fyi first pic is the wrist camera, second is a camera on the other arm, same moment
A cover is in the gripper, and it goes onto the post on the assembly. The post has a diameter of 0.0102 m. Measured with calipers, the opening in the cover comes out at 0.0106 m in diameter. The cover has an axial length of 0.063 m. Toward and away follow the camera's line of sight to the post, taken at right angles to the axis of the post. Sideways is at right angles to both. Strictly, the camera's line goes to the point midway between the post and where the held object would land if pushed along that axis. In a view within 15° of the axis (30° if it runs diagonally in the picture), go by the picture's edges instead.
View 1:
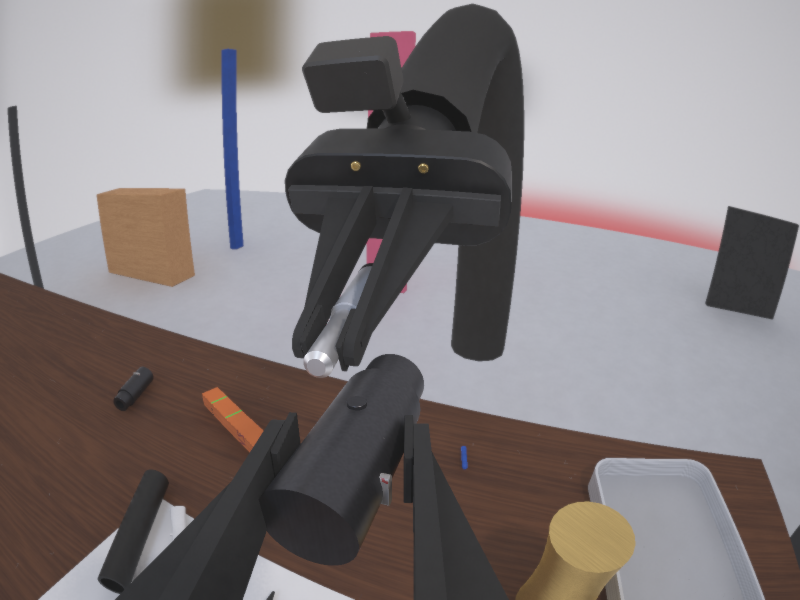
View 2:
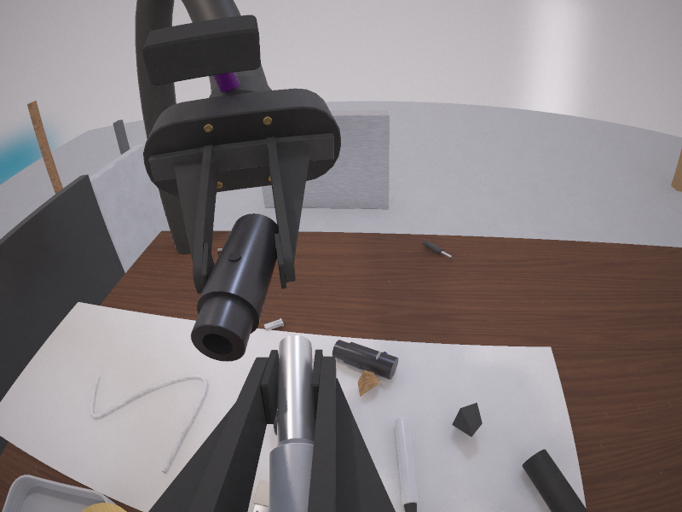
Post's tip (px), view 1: (316, 367)
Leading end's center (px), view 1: (394, 380)
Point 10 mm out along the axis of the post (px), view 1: (306, 383)
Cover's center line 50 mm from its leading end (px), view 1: (330, 490)
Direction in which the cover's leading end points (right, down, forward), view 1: [0.29, -0.35, 0.89]
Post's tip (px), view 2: (295, 341)
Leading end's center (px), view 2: (217, 344)
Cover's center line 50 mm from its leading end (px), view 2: (250, 252)
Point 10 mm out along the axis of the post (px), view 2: (295, 318)
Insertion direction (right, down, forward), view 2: [0.08, 0.60, -0.80]
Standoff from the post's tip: 1 mm
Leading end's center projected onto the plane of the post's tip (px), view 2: (216, 347)
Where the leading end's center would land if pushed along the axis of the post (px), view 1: (395, 378)
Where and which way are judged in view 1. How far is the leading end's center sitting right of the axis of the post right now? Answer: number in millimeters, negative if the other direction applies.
24
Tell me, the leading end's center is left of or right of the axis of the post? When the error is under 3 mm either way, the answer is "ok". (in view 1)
Right
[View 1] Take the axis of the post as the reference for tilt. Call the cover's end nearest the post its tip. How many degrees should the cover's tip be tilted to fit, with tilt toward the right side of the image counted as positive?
-8°
